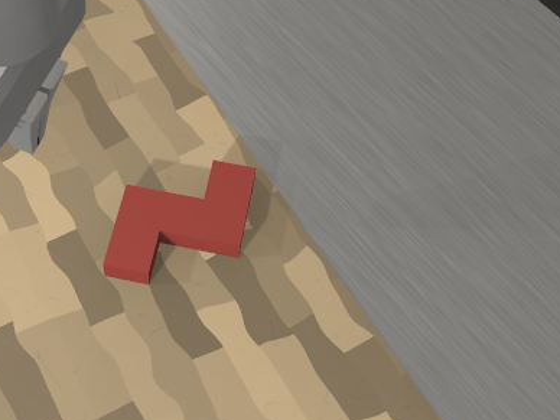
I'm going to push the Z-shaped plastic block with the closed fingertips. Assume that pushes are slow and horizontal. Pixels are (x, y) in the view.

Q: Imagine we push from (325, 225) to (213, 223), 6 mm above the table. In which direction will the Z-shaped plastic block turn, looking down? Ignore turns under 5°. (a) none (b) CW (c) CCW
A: a
